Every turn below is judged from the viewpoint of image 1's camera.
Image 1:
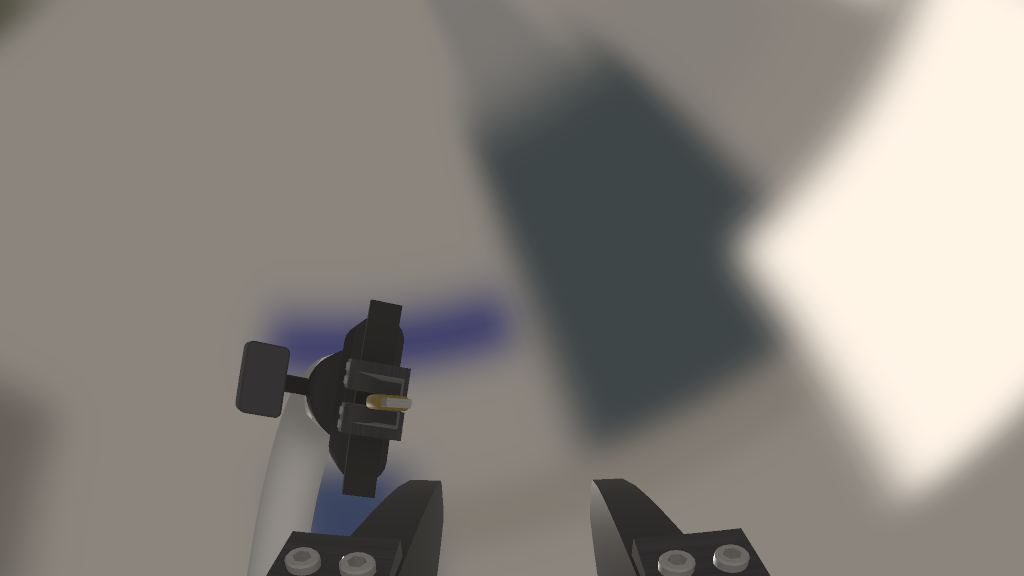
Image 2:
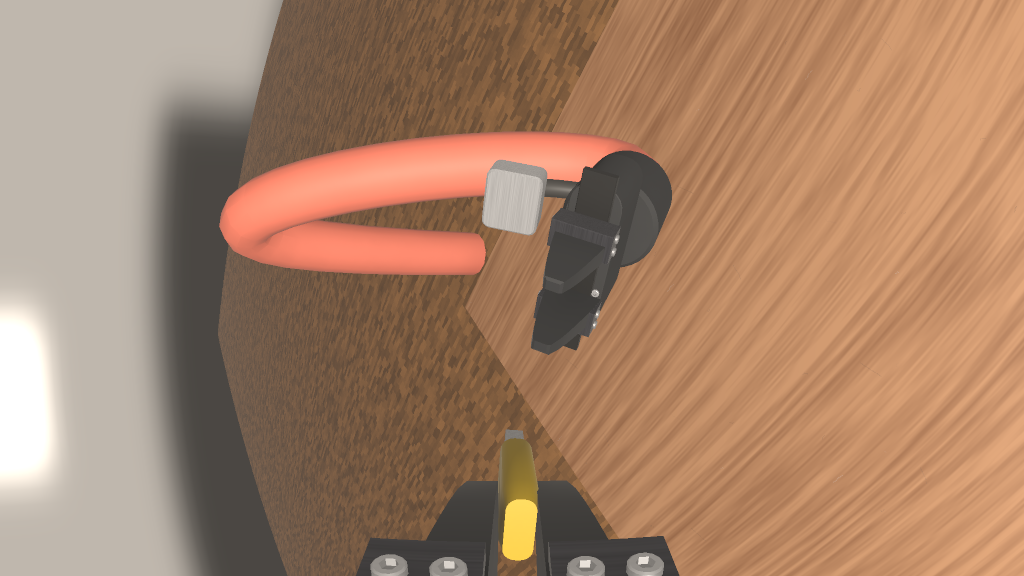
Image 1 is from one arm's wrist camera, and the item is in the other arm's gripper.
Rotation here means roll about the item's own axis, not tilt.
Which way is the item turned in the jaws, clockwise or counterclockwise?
Counterclockwise
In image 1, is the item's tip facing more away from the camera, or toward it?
Toward
